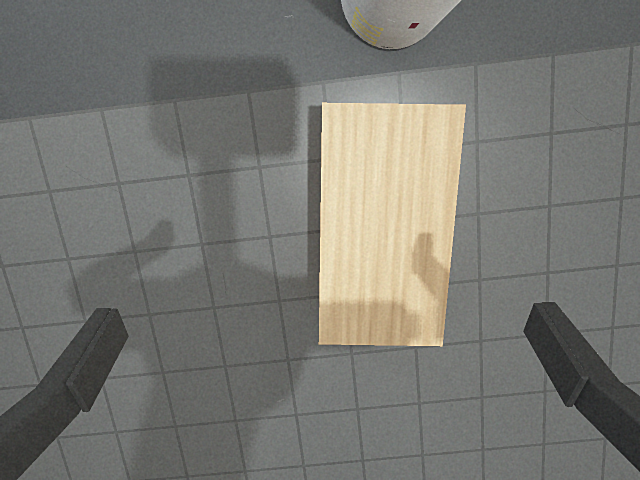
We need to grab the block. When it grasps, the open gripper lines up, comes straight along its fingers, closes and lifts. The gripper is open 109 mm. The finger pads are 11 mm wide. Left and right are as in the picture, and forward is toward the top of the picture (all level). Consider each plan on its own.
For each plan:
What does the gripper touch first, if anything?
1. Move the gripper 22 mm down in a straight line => Nothing
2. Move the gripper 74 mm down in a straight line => Nothing
